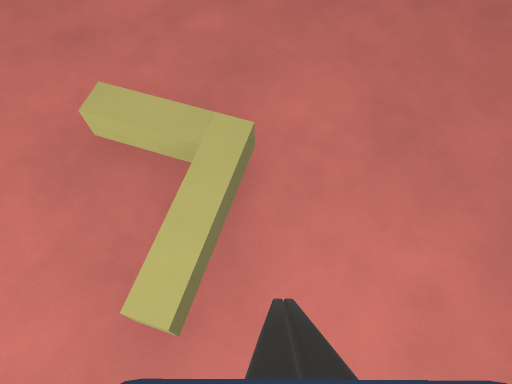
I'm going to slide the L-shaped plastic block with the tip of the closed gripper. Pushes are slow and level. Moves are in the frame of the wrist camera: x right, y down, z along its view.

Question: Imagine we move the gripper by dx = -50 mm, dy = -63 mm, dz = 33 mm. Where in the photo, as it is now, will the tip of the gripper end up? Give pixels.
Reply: (184, 167)

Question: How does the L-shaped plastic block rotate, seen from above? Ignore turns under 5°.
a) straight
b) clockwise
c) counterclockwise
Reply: a
